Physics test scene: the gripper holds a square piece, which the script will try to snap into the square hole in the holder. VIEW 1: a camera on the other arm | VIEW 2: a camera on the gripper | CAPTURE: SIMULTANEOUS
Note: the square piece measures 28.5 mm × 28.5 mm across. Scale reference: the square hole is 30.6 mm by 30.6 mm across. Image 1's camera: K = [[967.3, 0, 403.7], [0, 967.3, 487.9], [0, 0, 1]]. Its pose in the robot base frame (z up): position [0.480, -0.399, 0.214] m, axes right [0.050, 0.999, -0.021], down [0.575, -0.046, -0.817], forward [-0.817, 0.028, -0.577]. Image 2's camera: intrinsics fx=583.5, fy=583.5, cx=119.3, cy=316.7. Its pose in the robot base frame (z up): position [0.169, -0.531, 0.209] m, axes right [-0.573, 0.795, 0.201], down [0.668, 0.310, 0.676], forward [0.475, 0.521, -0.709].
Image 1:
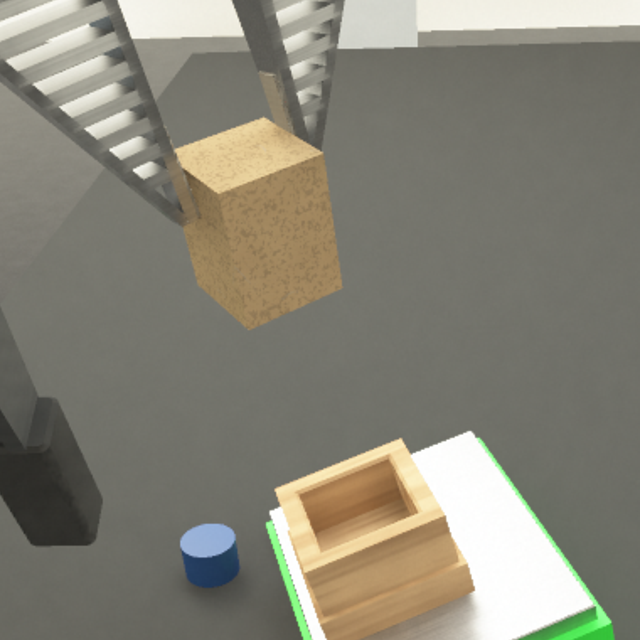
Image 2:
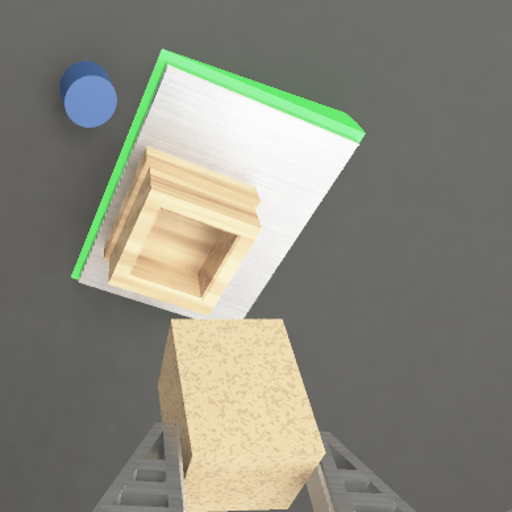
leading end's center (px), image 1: [269, 286]
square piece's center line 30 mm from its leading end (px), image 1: [248, 182]
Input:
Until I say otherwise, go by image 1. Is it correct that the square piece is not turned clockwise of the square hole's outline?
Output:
Yes
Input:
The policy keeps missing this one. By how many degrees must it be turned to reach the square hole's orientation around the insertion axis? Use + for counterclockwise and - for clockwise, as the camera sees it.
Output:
-17°
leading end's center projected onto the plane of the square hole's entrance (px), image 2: [195, 226]
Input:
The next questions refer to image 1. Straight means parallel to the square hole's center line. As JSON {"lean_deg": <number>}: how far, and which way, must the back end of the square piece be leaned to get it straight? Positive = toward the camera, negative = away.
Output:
{"lean_deg": -7}
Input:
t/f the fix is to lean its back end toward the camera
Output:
false
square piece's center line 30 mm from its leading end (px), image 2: [238, 455]
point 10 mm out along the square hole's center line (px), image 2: [184, 272]
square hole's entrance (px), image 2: [182, 257]
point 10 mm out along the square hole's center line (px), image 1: [346, 476]
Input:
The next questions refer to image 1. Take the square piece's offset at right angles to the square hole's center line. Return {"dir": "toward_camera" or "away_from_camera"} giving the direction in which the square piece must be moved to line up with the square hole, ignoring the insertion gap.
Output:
{"dir": "toward_camera"}
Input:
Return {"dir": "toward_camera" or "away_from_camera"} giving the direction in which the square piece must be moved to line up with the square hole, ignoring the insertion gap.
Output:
{"dir": "toward_camera"}
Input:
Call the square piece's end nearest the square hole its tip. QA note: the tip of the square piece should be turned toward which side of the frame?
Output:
Right
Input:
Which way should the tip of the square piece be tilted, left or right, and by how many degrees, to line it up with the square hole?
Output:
Right, 8 degrees
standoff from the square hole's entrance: 67.9 mm
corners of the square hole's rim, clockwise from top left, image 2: [160, 210], [238, 237], [201, 299], [129, 276]
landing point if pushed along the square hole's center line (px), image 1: [341, 478]
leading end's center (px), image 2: [216, 354]
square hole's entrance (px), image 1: [355, 501]
